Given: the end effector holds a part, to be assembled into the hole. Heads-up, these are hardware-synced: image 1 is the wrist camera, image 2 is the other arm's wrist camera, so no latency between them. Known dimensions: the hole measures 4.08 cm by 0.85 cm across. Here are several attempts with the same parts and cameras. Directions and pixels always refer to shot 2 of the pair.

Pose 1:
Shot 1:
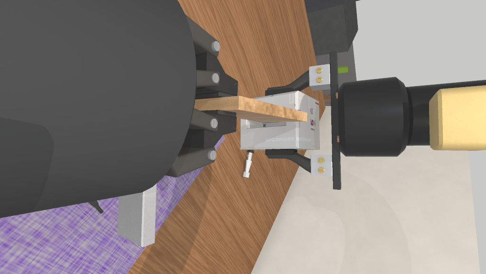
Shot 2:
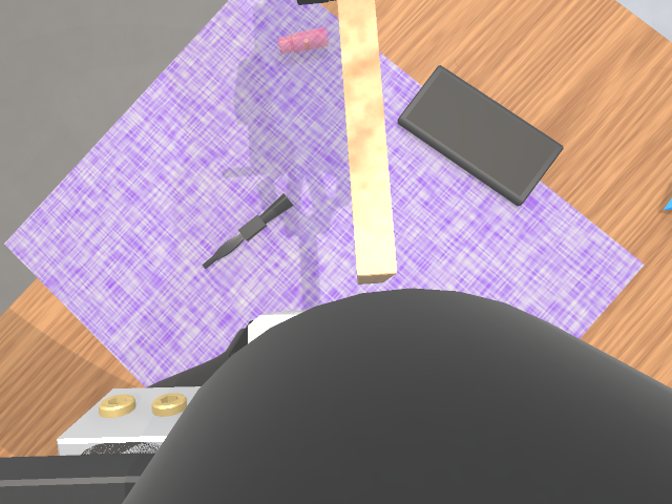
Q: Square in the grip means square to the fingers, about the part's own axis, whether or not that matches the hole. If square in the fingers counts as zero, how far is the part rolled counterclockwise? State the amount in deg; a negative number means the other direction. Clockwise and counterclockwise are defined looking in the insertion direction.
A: 0.0
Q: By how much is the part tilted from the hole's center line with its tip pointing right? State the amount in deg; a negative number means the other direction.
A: 2.6
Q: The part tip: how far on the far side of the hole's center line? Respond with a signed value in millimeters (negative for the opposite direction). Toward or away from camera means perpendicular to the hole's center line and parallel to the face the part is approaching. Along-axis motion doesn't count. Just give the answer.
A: -22.4
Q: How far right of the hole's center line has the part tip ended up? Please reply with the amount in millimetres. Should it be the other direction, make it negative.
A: 3.3
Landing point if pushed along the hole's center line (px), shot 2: [374, 311]
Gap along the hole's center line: 6.8 mm

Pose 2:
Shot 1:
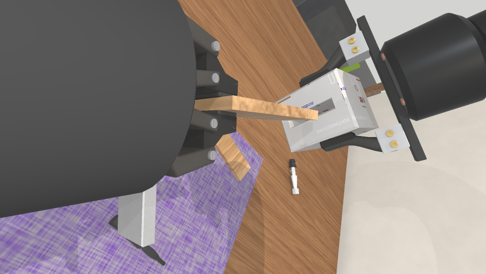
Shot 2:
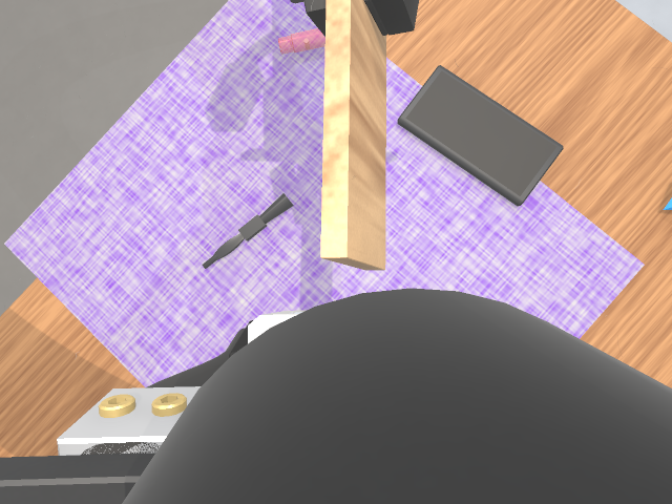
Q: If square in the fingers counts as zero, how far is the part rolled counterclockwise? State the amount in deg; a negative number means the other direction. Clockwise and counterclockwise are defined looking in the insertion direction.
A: -0.2
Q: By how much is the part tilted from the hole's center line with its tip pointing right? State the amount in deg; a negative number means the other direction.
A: -2.1
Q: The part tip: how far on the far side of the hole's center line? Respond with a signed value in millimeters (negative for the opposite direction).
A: 6.3
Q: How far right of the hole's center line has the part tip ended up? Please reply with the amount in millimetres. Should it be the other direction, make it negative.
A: -0.4
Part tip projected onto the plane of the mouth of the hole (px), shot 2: [358, 310]
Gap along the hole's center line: 12.7 mm

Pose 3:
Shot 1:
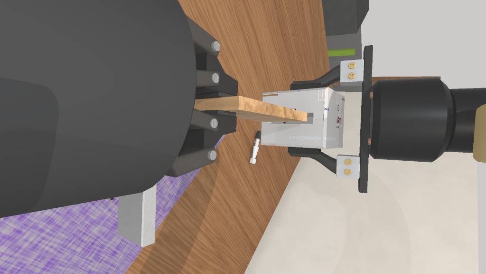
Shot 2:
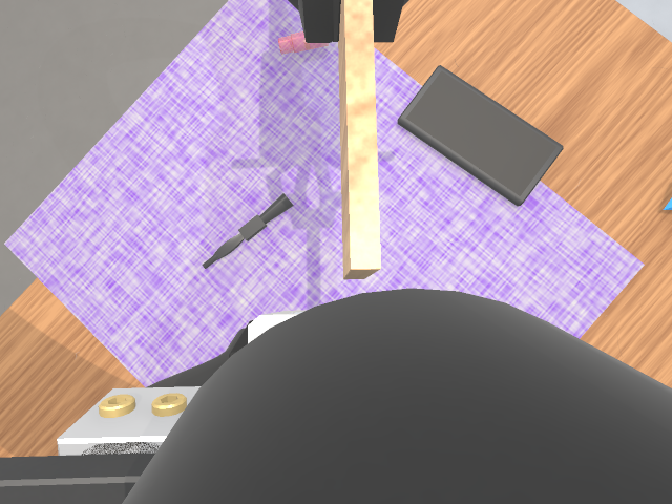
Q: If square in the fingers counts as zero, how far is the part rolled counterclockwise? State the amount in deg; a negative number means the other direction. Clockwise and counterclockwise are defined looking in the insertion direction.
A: 0.0
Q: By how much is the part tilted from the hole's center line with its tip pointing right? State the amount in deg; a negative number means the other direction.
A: 0.0
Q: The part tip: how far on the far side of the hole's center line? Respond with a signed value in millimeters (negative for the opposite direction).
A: 0.0
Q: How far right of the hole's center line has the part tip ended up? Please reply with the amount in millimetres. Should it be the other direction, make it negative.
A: 0.0
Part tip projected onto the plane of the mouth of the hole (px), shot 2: [360, 310]
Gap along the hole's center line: 9.3 mm

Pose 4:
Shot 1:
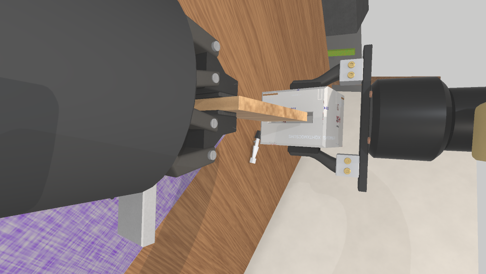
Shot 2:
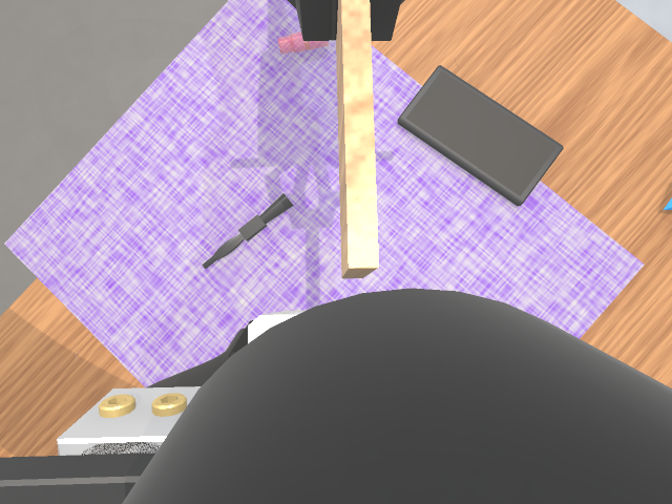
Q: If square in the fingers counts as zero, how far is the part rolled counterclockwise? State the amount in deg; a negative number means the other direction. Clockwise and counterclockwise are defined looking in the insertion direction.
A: 0.0
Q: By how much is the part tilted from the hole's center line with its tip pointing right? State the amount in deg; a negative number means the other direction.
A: 0.2
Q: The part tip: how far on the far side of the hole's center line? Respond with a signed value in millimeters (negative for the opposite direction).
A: -0.5
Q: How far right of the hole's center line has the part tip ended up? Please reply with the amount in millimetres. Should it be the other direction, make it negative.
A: -0.5
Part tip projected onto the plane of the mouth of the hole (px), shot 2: [358, 310]
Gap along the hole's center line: 9.6 mm

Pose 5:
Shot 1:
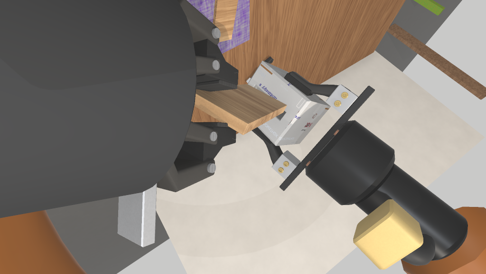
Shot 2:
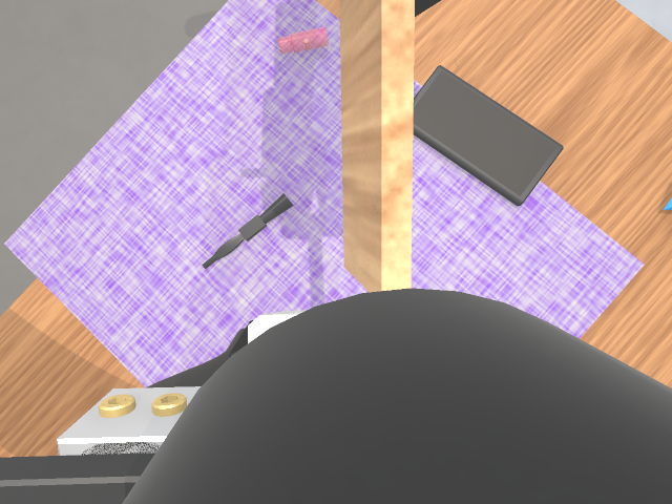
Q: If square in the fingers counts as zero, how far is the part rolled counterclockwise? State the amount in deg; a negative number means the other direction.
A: -28.5
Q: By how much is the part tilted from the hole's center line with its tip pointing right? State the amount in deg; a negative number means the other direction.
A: -1.2
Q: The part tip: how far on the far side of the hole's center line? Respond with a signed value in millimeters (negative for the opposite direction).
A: -0.1
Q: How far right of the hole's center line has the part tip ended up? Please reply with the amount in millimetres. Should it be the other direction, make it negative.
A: 3.4
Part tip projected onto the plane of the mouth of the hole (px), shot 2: [372, 310]
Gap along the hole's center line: 7.3 mm

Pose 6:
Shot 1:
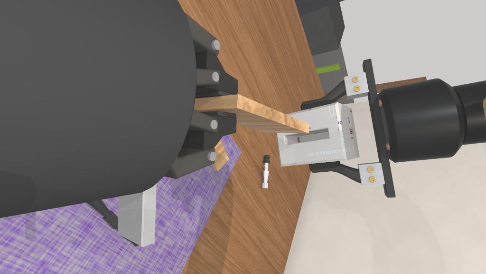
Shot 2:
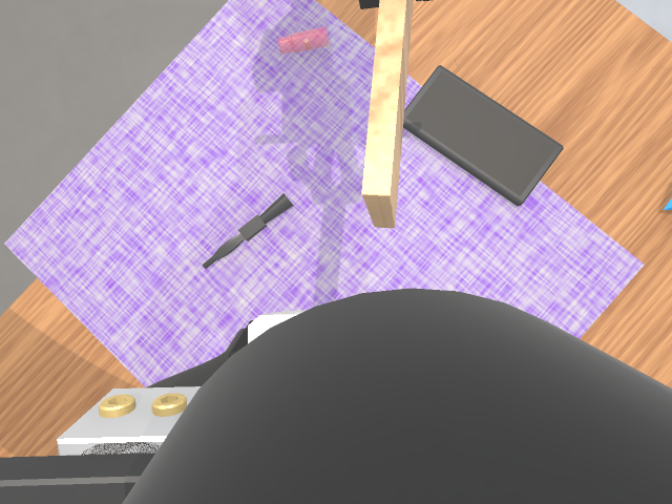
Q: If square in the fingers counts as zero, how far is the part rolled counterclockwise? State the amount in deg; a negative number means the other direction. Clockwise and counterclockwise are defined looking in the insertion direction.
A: 0.1
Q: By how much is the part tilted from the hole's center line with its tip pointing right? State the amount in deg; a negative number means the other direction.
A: -6.6
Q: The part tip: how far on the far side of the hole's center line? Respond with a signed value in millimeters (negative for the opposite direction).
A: 5.1
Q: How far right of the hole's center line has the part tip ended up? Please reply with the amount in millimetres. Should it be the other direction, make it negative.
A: 6.4
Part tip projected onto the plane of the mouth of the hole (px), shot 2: [383, 309]
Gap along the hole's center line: 26.8 mm
